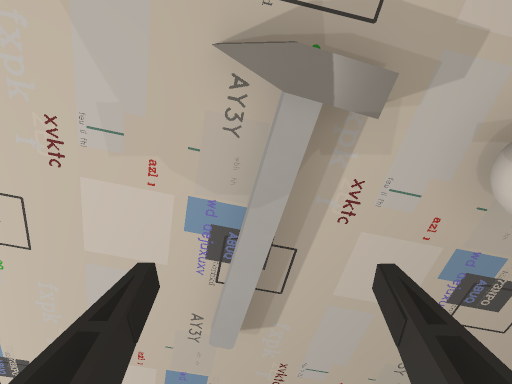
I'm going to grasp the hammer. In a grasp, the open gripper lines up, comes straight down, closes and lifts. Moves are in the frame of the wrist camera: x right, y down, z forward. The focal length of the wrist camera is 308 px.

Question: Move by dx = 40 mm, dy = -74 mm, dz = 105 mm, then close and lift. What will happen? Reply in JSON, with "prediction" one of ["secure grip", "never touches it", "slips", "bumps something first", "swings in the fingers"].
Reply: {"prediction": "secure grip"}
